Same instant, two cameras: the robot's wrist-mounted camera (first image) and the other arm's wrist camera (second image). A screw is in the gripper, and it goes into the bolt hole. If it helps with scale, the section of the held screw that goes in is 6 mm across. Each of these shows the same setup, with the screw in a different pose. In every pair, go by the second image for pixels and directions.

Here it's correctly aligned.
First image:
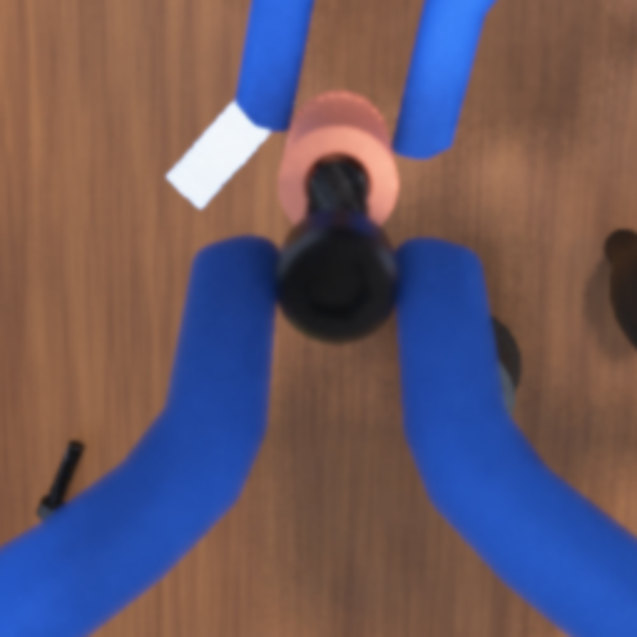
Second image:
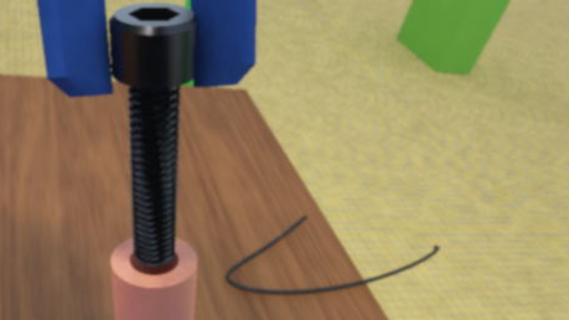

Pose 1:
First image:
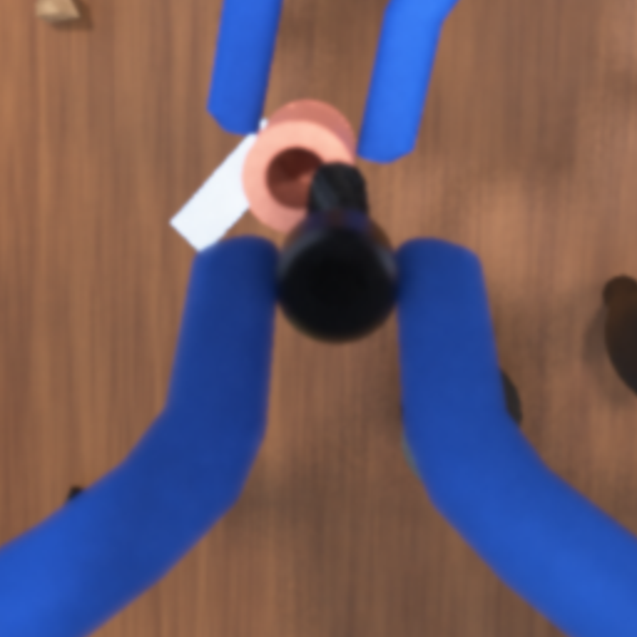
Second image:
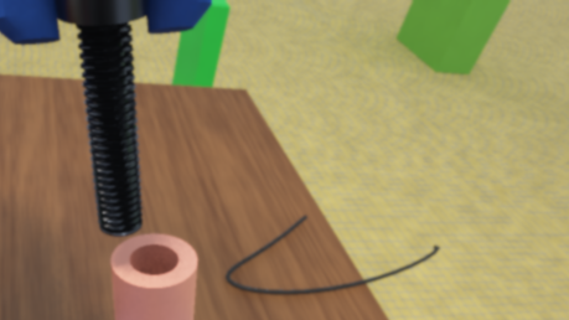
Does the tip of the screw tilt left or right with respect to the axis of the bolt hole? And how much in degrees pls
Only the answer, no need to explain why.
Right, 2 degrees
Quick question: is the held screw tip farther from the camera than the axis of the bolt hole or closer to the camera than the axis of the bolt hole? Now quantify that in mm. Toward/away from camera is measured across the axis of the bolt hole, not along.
Closer, 0.9 mm
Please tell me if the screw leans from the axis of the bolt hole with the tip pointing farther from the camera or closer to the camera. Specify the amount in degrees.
Closer, 4 degrees
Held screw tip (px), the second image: (120, 225)

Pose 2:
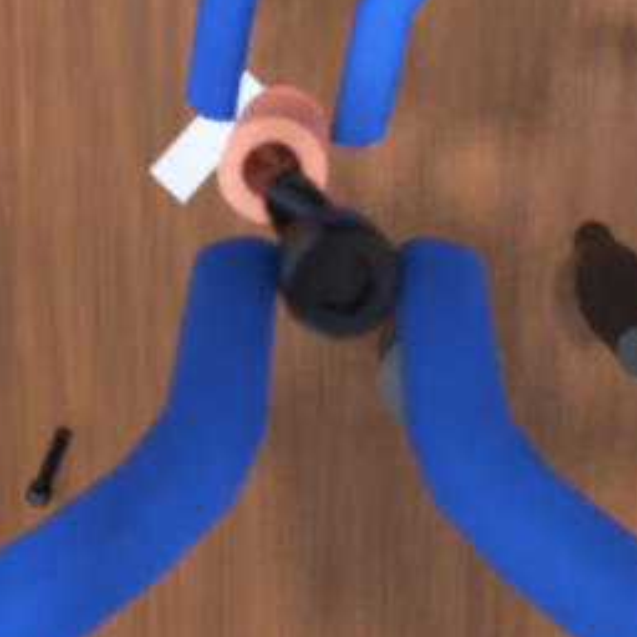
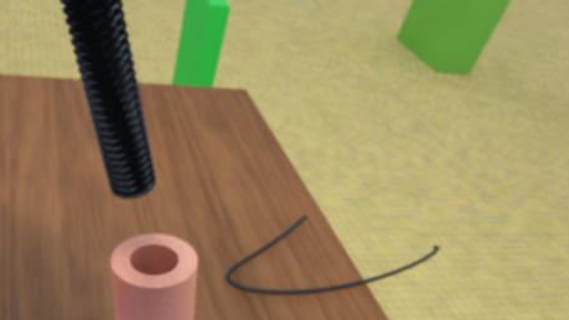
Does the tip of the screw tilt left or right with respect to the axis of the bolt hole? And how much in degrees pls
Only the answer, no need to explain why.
Right, 9 degrees
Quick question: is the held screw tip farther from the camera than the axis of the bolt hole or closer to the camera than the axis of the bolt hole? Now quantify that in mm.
Closer, 0.6 mm
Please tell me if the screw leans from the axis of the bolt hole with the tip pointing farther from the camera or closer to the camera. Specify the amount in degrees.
Farther, 5 degrees
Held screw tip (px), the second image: (133, 185)

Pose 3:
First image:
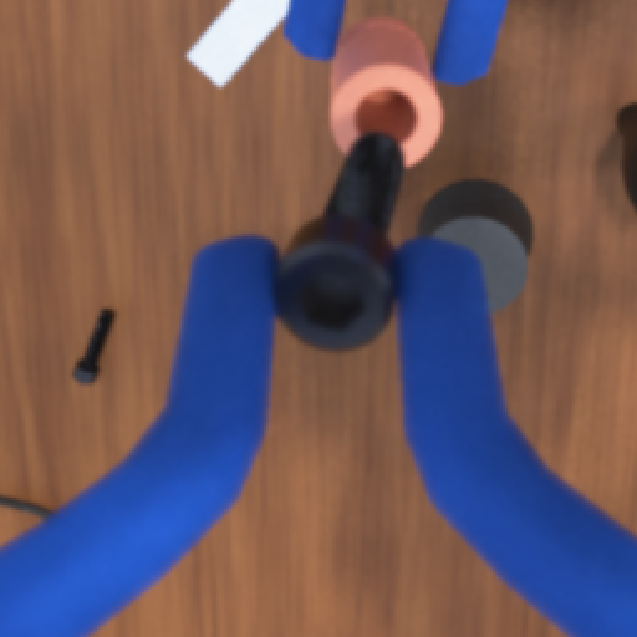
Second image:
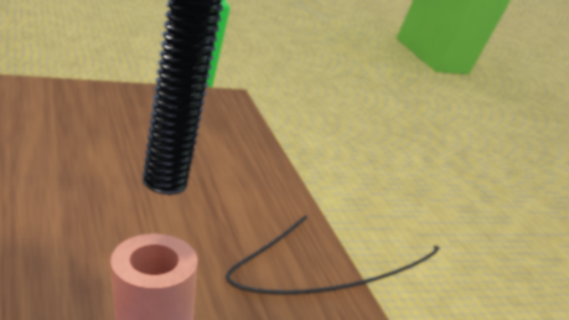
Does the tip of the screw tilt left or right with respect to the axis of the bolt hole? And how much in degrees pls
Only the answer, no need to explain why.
Left, 8 degrees
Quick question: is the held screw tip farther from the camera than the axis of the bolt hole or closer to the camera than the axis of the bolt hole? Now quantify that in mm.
Farther, 0.5 mm
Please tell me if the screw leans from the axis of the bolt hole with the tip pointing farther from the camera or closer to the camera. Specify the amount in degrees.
Closer, 2 degrees
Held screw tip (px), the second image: (164, 183)

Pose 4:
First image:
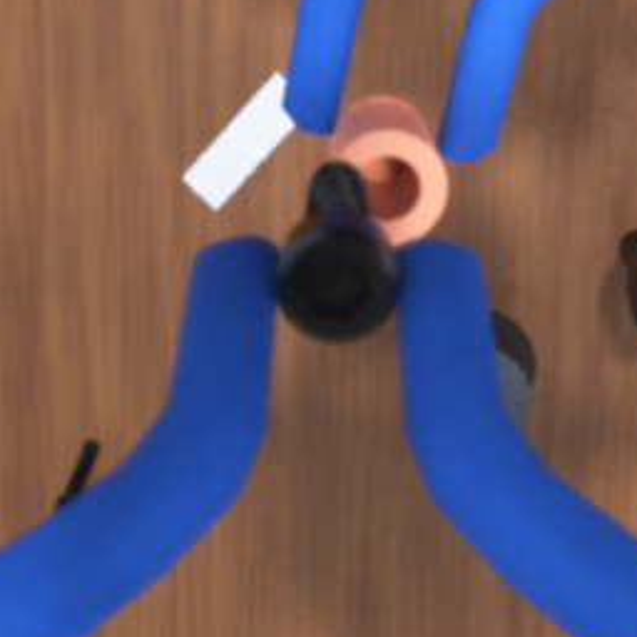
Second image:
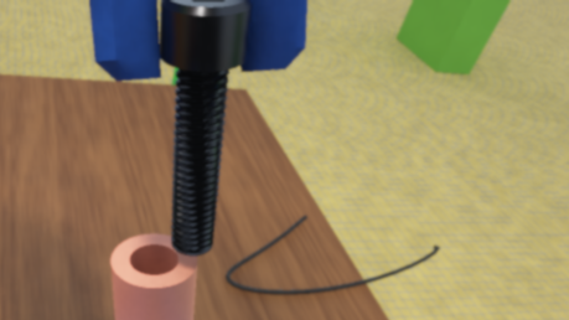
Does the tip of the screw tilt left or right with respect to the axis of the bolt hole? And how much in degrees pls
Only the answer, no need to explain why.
0 degrees
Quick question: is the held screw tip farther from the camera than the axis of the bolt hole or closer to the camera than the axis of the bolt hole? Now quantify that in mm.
Farther, 0.5 mm
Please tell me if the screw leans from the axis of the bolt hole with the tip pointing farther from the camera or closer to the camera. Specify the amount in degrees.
0 degrees
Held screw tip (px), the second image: (191, 244)

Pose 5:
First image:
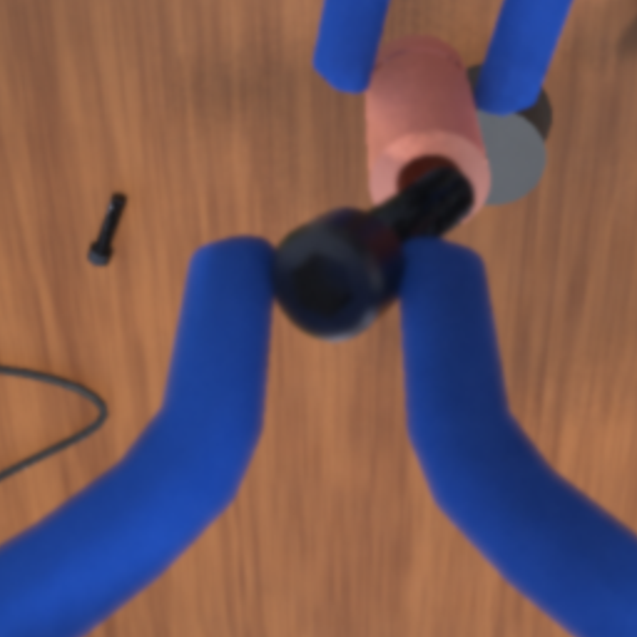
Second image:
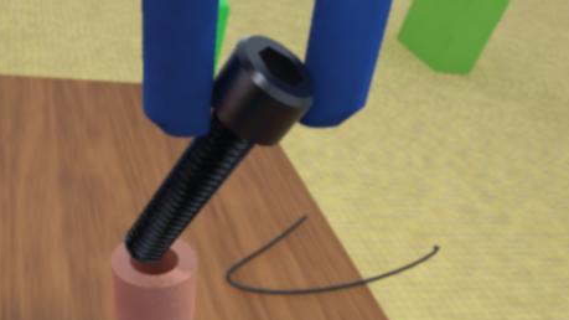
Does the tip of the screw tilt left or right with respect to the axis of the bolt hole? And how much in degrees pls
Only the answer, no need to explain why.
Left, 26 degrees
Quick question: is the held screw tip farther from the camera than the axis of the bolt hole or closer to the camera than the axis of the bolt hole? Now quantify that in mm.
Closer, 0.4 mm
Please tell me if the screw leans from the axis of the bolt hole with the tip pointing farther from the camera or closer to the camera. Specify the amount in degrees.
Farther, 15 degrees
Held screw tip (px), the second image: (142, 247)
